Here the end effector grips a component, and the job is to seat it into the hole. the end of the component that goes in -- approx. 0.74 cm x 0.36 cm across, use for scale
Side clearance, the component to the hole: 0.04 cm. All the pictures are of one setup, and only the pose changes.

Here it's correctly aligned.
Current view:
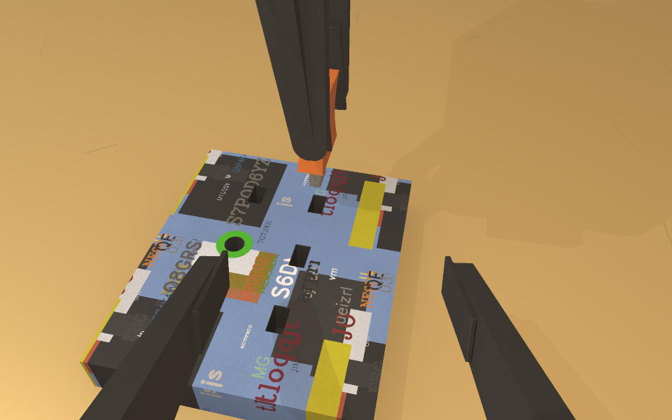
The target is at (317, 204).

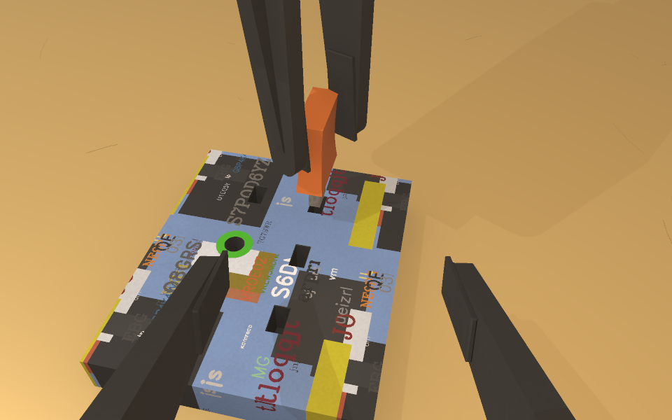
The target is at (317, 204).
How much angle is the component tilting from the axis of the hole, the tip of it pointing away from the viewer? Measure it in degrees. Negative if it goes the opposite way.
0
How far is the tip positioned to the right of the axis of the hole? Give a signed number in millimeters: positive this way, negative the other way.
-0.1
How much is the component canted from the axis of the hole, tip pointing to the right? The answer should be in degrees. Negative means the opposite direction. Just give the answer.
0
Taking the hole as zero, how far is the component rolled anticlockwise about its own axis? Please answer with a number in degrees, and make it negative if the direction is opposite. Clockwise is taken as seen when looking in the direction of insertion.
-1
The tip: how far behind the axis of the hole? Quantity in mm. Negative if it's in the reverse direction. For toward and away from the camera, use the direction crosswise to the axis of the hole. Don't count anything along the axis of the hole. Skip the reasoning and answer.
-5.1
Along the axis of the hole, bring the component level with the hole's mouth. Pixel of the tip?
(317, 215)

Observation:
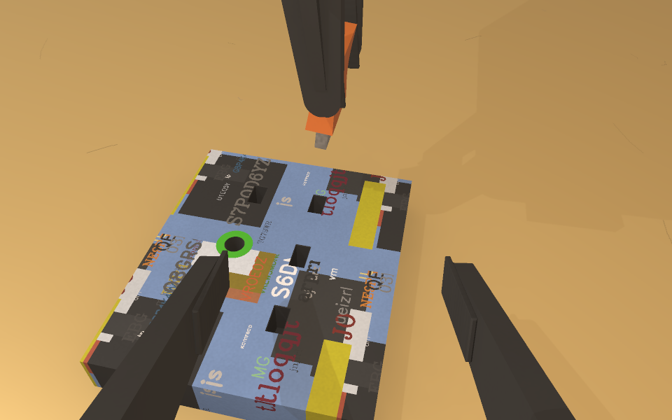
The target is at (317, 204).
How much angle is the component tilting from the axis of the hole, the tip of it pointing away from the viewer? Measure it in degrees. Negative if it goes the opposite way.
2
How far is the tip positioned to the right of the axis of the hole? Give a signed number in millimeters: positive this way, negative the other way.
1.5
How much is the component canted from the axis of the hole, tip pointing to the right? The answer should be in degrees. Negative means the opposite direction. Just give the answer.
-5
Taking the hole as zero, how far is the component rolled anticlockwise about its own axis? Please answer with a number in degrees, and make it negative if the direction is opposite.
0
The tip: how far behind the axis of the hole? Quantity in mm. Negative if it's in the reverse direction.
1.8
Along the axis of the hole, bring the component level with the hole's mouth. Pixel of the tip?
(322, 200)

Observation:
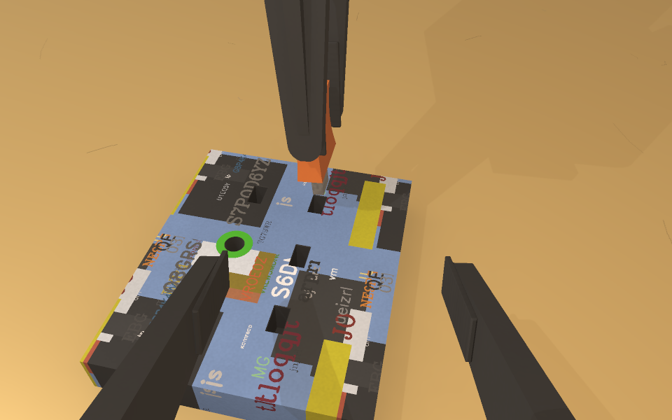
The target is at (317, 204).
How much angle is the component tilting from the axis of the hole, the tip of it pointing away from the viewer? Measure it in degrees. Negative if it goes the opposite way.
-1
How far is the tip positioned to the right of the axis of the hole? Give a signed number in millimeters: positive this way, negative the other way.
1.1
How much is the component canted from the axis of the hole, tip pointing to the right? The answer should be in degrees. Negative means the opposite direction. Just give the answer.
6
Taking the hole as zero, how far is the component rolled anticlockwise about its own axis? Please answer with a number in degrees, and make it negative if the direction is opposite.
0
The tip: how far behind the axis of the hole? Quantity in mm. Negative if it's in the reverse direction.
2.1
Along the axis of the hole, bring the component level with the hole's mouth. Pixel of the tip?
(320, 199)

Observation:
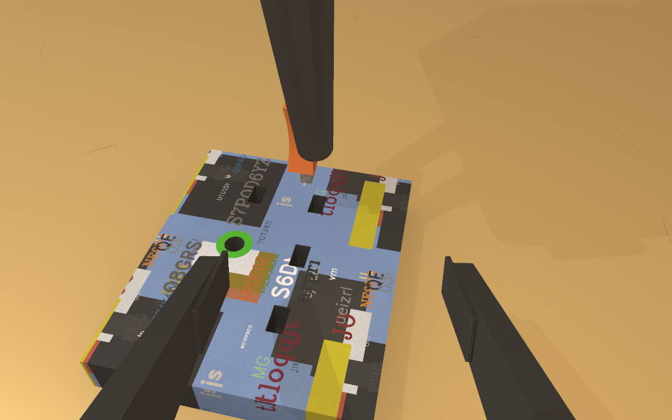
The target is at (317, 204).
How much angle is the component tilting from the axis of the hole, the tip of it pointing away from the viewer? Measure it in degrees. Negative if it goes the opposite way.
5
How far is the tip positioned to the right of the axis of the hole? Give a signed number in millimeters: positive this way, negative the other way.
-2.8
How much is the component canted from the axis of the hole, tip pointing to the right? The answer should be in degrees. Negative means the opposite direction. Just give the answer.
1
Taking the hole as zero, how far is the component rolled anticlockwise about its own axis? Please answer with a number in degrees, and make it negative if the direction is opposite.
1
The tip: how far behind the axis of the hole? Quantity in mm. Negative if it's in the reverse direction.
0.6
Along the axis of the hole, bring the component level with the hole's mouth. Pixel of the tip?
(308, 202)

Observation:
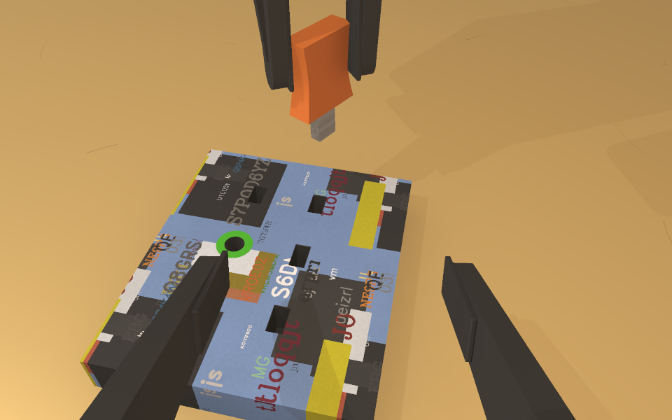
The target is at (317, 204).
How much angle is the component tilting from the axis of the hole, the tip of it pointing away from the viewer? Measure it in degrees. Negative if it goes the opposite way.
-1
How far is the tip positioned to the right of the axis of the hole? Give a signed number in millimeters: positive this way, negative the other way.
1.7
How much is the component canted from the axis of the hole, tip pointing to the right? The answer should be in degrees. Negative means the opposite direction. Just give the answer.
3
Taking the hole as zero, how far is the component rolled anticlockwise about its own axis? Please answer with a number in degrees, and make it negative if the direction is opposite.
-29
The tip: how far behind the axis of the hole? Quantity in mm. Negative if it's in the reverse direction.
7.7
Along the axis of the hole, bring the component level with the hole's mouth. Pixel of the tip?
(322, 188)

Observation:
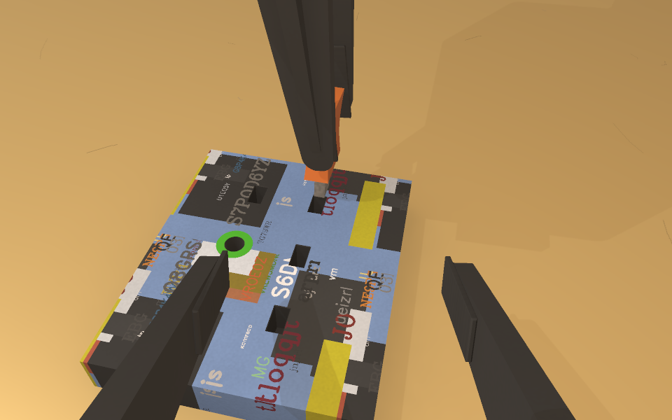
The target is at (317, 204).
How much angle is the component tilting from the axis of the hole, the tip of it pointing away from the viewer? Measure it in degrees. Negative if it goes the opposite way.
-6
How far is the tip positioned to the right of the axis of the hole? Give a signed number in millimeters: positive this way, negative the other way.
1.3
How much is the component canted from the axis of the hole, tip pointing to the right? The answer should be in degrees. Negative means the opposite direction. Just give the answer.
-2
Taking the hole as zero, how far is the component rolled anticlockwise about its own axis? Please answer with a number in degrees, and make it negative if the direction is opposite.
0
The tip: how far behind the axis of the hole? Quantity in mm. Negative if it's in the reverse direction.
6.0
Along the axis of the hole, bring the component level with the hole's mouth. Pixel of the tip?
(321, 192)

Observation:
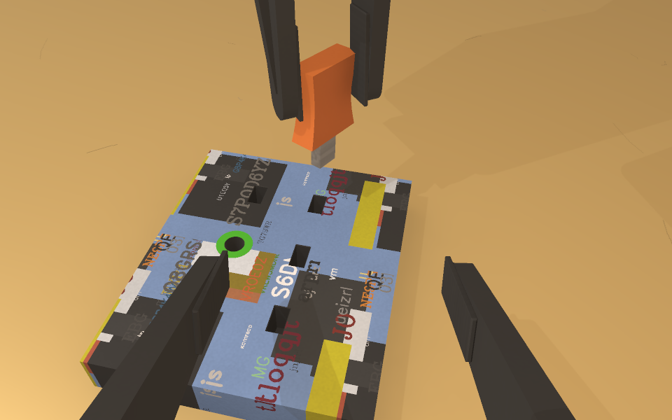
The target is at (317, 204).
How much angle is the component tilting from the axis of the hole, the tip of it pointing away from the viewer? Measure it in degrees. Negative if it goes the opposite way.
-3
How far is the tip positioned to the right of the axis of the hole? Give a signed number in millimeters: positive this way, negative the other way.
1.7
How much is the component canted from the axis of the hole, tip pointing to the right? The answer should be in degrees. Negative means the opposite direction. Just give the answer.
0
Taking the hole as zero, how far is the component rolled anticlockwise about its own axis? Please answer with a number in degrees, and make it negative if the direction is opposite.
-26
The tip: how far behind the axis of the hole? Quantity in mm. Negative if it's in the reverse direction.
1.3
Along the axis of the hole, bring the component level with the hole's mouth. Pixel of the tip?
(322, 201)
